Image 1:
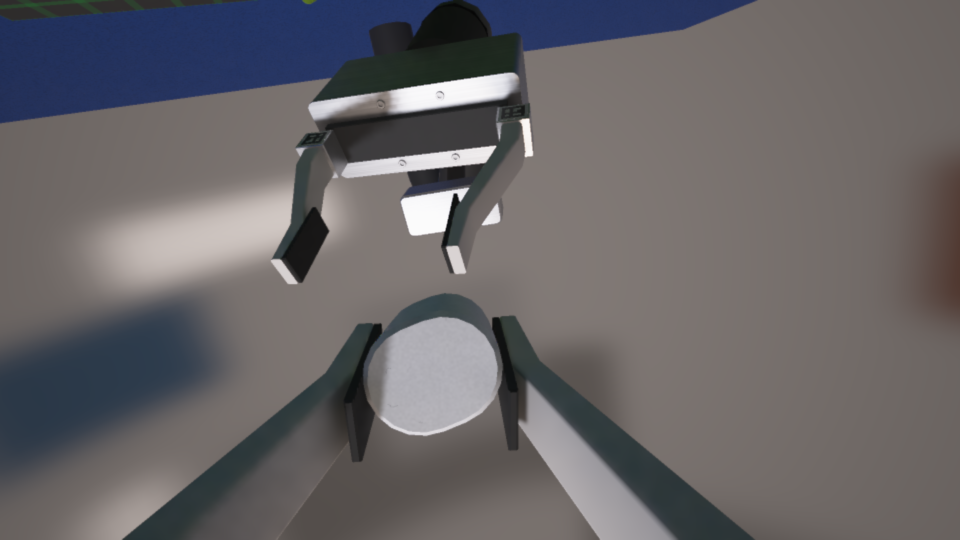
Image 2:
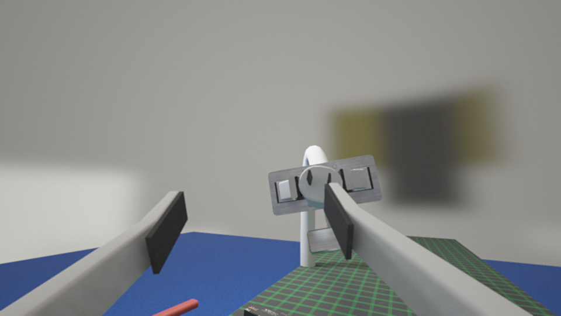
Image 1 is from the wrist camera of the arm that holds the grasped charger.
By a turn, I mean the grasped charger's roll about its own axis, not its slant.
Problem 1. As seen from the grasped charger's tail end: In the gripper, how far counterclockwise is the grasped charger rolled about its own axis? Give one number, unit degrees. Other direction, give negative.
19

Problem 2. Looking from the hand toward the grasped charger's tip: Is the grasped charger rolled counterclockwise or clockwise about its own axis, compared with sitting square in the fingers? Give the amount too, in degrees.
19° counterclockwise

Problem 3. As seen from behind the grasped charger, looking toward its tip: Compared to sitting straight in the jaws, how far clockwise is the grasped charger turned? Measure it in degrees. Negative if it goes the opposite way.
-19

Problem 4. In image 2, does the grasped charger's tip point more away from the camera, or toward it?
toward

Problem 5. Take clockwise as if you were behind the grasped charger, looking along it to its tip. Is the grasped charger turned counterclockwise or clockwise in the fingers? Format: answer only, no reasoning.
counterclockwise
